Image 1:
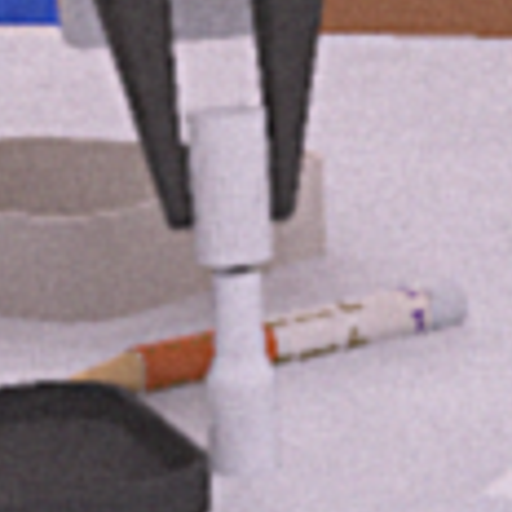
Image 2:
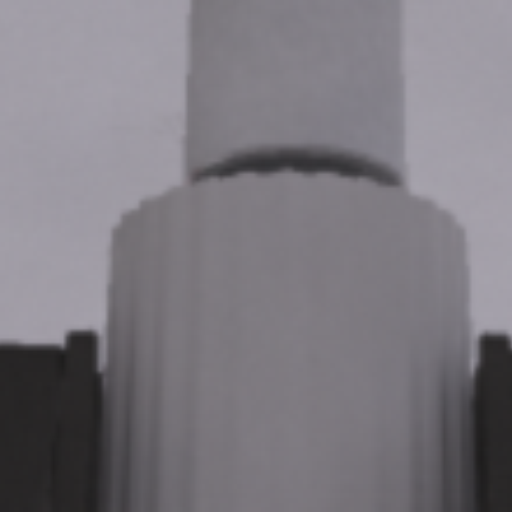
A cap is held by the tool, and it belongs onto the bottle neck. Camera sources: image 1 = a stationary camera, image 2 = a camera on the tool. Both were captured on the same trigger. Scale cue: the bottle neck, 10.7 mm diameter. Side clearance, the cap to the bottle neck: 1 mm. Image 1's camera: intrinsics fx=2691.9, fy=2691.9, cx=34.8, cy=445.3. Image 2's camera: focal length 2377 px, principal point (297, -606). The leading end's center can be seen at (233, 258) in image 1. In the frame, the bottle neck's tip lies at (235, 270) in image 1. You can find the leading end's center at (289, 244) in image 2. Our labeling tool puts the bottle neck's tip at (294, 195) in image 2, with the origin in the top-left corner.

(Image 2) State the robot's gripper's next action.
It's lined up and straight, so slide it straight on.

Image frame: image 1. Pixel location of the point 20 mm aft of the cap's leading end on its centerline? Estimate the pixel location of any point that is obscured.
(228, 166)

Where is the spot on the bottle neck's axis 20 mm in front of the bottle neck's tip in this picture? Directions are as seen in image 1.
(230, 178)

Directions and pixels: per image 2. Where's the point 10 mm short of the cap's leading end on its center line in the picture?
(287, 469)

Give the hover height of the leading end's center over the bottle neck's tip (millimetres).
2.6

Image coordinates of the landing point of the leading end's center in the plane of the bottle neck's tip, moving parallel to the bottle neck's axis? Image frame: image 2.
(289, 190)

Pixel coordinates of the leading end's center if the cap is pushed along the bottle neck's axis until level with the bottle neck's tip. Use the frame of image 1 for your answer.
(234, 269)
